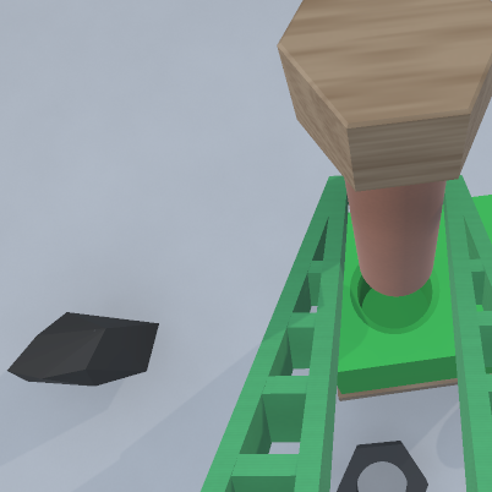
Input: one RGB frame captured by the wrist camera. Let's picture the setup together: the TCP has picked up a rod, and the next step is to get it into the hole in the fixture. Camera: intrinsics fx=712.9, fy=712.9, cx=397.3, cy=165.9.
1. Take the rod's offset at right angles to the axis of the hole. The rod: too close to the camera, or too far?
Too far
